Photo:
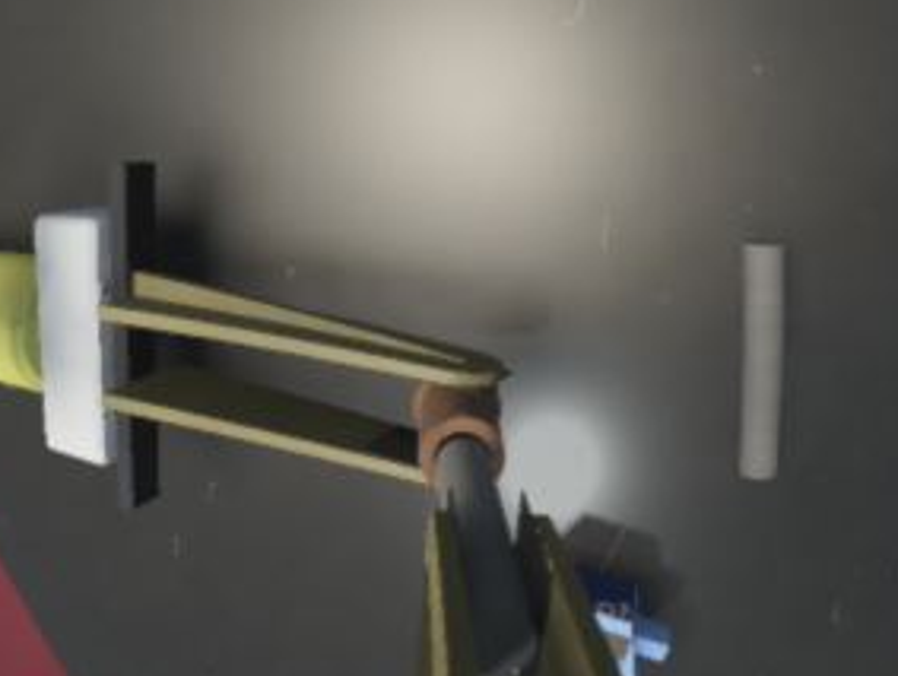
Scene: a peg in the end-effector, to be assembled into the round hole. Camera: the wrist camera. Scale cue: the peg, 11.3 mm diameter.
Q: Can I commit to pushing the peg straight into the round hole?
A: No. Swing the peg's tail end 2° left, pivoting on its tip. Then push it straight in.
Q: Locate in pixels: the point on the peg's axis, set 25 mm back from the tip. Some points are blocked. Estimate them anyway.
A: [474, 518]
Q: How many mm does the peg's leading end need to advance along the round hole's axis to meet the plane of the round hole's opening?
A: 3.1 mm
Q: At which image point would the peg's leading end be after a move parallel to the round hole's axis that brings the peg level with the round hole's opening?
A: [462, 457]
